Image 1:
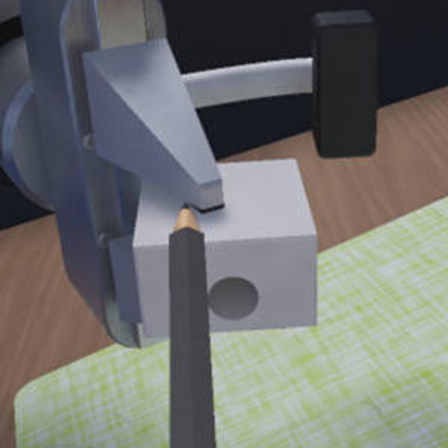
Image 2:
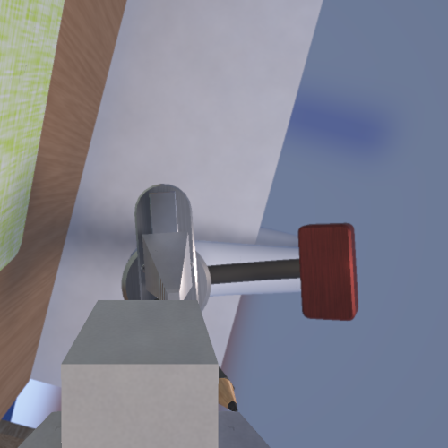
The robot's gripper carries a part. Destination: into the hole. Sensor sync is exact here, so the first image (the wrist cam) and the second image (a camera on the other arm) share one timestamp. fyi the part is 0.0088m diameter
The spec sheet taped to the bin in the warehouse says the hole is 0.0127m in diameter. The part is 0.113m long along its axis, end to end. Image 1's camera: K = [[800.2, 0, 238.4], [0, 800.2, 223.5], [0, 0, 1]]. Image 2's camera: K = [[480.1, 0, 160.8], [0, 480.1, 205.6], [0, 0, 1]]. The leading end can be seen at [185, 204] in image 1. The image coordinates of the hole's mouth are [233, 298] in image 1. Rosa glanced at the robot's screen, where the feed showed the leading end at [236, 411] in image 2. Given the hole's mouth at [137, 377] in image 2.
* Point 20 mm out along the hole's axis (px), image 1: [236, 347]
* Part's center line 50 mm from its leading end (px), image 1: [190, 368]
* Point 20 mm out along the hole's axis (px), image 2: [140, 351]
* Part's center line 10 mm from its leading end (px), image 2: [224, 395]
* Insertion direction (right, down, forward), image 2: [0.00, 0.03, -1.00]
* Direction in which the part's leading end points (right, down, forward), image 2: [0.19, 0.05, -0.98]
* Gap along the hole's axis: 0 mm
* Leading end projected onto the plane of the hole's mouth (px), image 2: [236, 412]
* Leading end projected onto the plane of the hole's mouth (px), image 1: [185, 204]
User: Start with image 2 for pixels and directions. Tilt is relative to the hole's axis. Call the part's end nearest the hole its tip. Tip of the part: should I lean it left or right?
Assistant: Left.
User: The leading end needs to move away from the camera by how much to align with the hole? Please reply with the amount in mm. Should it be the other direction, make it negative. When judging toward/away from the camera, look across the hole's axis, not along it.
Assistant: -13
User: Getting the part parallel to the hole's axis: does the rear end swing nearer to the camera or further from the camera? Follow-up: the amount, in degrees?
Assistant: Further, 2.2 degrees
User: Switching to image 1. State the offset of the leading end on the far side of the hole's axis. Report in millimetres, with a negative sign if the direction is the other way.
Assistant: -26
